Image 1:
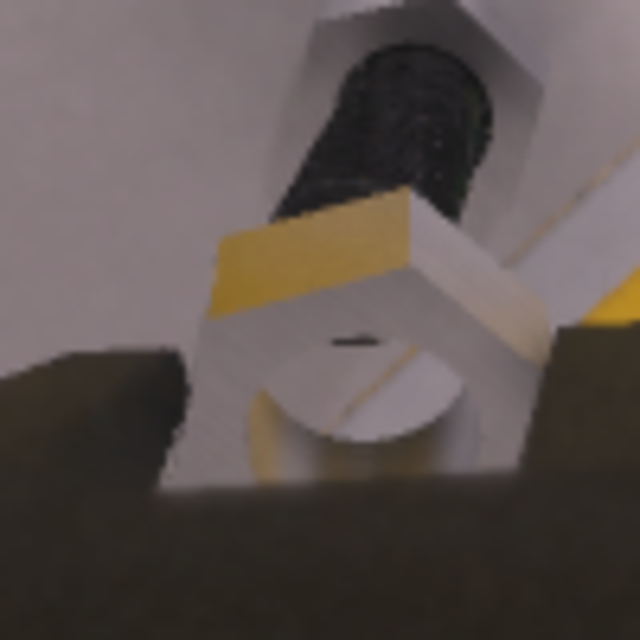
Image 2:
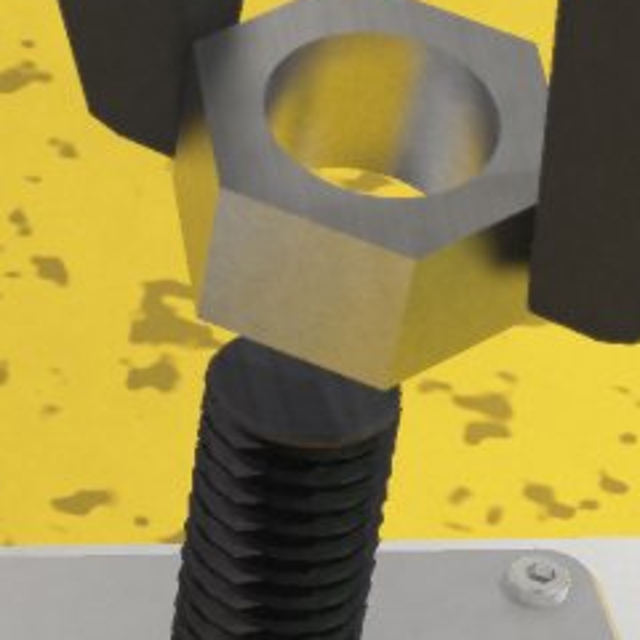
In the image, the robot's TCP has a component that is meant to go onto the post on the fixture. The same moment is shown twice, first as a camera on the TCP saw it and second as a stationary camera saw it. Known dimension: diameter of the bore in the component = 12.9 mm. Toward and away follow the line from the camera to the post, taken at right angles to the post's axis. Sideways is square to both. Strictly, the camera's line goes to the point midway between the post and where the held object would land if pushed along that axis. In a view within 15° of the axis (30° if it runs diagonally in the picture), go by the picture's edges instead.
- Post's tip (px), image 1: [349, 266]
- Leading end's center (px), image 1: [365, 348]
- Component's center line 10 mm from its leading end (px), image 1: [364, 437]
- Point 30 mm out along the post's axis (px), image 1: [264, 460]
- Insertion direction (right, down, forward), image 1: [-0.05, -0.32, 0.94]
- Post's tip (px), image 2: [305, 379]
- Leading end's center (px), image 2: [352, 248]
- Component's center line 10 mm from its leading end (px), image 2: [381, 115]
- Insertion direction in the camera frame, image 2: [-0.08, 0.75, 0.66]
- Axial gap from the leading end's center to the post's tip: 11 mm
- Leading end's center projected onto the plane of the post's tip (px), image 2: [326, 406]
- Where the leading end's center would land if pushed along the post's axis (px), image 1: [388, 286]
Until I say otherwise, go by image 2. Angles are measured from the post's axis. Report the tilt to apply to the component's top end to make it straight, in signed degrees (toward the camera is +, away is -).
-10.5°
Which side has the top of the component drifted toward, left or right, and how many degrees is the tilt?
Right, 2.3°
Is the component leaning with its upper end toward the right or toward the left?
Its upper end is leaning toward the right.
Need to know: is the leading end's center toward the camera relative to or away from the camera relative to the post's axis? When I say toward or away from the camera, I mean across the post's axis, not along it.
Toward
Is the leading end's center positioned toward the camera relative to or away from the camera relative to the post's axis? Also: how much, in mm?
Toward, 2 mm
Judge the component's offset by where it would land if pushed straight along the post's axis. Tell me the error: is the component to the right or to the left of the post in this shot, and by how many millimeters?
To the right, 1 millimeter
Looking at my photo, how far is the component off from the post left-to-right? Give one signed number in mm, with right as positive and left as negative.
+1 mm
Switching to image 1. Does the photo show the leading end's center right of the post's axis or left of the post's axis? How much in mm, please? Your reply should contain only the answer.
Right, 3 mm
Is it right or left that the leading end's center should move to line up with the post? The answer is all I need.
Left
